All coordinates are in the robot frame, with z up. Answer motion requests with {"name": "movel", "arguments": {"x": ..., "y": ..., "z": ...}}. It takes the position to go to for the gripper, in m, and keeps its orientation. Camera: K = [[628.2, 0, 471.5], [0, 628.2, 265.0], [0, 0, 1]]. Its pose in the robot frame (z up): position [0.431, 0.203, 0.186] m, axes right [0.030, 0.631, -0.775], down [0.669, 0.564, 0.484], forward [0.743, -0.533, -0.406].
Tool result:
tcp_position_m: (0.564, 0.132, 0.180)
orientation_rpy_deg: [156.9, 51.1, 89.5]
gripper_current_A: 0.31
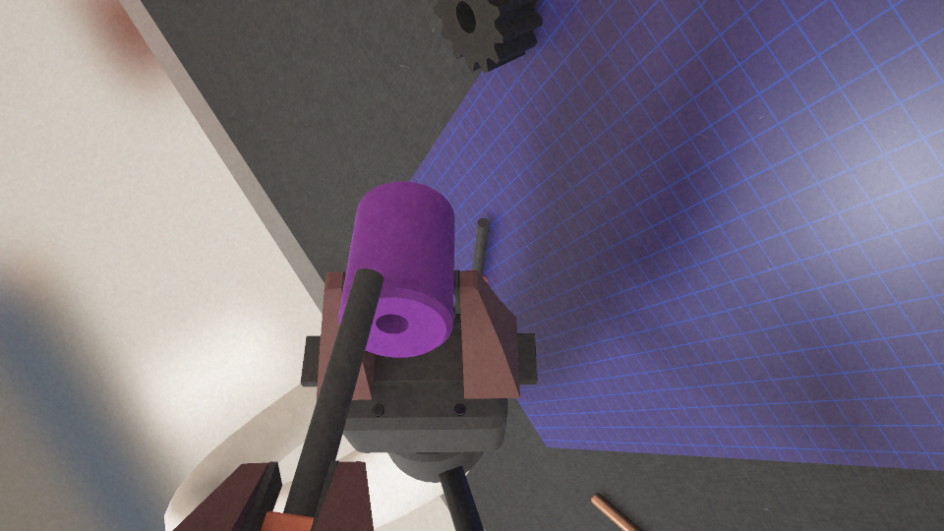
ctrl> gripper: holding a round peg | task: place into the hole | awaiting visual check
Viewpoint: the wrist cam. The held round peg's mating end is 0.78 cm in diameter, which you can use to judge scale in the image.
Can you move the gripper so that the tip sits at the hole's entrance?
{"name": "movel", "arguments": {"x": 0.589, "y": 0.132, "z": 0.176}}
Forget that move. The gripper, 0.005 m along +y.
{"name": "movel", "arguments": {"x": 0.564, "y": 0.137, "z": 0.180}}
